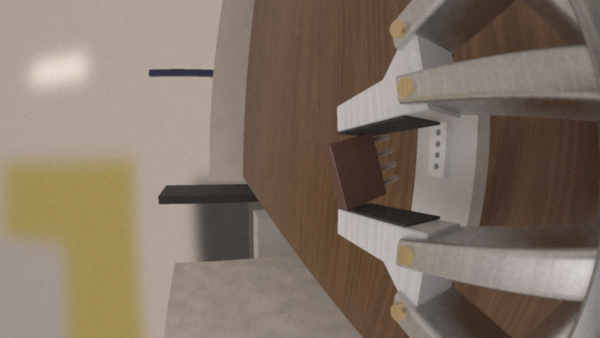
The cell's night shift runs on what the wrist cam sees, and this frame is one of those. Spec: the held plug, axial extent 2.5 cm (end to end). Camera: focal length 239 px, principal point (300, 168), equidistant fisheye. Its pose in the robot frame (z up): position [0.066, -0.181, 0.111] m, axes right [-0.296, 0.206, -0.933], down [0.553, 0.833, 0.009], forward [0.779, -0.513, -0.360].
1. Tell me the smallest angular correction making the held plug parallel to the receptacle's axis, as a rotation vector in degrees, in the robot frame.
[12, -11, 0]
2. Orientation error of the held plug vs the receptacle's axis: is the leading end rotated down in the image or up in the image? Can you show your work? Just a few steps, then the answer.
Leading end at (392, 156)
20 mm back along its center line: (348, 173)
If it were straight, that would be at (347, 155)
The difference has a component of 17.9 px down in the image
At about 3.11 px/mm, that's 17.9 / 3.11 = 5.8 mm
Its back end leans asin(5.8 / 20) = 17° that way, so its leading end points up in the image
Answer: Up
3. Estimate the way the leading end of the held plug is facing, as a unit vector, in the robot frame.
[-0.20, -0.21, -0.96]
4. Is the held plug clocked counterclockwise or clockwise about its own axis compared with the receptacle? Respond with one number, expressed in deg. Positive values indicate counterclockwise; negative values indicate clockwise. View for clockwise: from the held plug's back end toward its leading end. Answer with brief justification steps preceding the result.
Across its leading end, its midline runs from (387, 134) to (397, 178)
Matched to the receptacle, that would run from (389, 133) to (395, 178)
So it's rolled about 7° counterclockwise
Answer: 7
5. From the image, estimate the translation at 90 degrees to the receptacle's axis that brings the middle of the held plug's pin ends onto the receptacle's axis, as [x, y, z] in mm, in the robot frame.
[-1.1, -4.1, 0.0]
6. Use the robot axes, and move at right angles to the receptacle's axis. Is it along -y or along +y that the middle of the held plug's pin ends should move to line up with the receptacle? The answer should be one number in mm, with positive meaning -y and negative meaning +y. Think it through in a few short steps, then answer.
Move down in the image ≈ -3.9 mm, along [0.63, 0.78, 0.00]
Move farther from the camera ≈ 1.7 mm, along [0.78, -0.63, 0.00]
y: -3.9 × 0.78 + 1.7 × -0.63 = -4.1 mm
Answer: 4.1
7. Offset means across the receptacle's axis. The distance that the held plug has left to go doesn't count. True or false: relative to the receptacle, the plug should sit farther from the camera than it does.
True
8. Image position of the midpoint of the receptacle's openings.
(437, 149)
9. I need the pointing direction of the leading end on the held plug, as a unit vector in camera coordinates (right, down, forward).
[0.91, -0.29, 0.30]
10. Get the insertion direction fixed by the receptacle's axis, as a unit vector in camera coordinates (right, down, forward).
[0.93, -0.01, 0.36]
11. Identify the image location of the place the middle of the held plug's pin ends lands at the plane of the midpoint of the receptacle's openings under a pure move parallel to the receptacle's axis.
(439, 158)
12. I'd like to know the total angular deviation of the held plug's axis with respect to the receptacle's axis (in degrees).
17°
